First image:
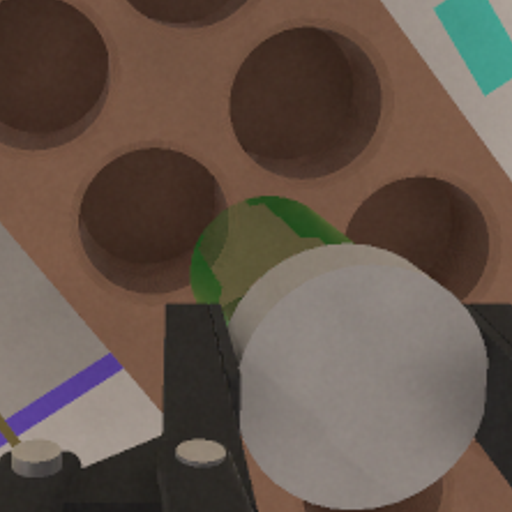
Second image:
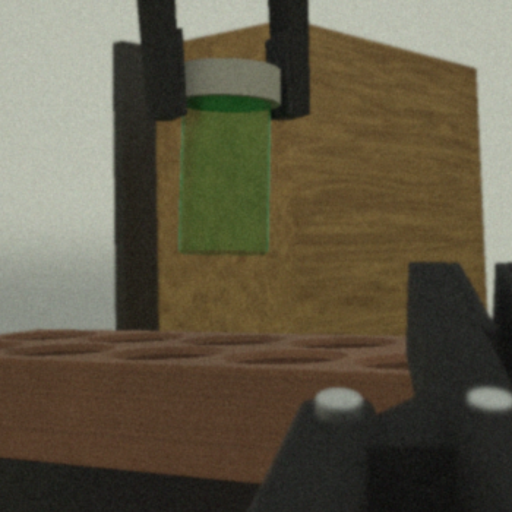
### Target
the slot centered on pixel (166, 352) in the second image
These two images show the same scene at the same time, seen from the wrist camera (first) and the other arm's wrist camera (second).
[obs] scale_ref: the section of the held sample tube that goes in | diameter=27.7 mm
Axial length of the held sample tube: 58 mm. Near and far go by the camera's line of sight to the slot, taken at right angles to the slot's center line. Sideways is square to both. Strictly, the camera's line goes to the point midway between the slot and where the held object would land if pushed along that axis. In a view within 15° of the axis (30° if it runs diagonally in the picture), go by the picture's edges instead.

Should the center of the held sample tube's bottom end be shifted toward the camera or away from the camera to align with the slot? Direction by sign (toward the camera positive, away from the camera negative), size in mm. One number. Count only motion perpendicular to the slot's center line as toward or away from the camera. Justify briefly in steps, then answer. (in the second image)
The second image: tip at (223, 254), slot at (166, 352)
The first image: tip at (264, 269), slot at (154, 224)
Let g be the gap along the axis, d the offset away from the second image's camera, and s the offset to the right in the second image
s ≈ 17.7 mm
In the second image it looks 28.9 mm out along the axis: 0.99 g + 0.1 d = 28.9
In the first image it looks 13.2 mm out along the axis: 0.25 g - 0.8 d + 0.55 s = 13.2
Solving: g = 28.7 mm, d = 4.6 mm
Answer: 4.6
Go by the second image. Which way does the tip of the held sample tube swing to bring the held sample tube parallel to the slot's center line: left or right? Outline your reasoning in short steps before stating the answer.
Tip at (223, 254)
50 mm back along its center line: (226, 94)
If it were straight, that would be at (219, 93)
The difference has a component of 7.1 px right
At about 3.21 px/mm, that's 7.1 / 3.21 = 2.2 mm
Its rear end leans asin(2.2 / 50) = 3° that way, so its tip points left
Answer: Right
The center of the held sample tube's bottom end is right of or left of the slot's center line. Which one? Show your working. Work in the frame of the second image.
Tip at (223, 254), slot at (166, 352)
Gap along the axis ≈ 28.6 mm
Pushed straight in, it lands at (225, 349)
Its miss has a component of 59.1 px right
Scale that way ≈ 3.34 px/mm
Offset = 59.1 / 3.34 = 17.7 mm
Answer: Right
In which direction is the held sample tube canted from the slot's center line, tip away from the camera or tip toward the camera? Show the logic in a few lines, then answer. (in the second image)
If it were straight, the held sample tube would be seen about 90° from end-on
It's seen about 91° from end-on
Its rear end leans 91 - 90 = 1° away from the camera, so its tip points toward the camera
Answer: Toward
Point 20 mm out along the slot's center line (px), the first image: (161, 249)
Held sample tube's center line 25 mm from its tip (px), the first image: (299, 311)
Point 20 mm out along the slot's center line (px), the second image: (165, 285)
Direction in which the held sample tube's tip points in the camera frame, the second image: [-0.02, 0.99, -0.12]
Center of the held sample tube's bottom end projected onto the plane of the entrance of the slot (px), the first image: (241, 230)
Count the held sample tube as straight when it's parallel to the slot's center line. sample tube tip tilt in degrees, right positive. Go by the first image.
-3
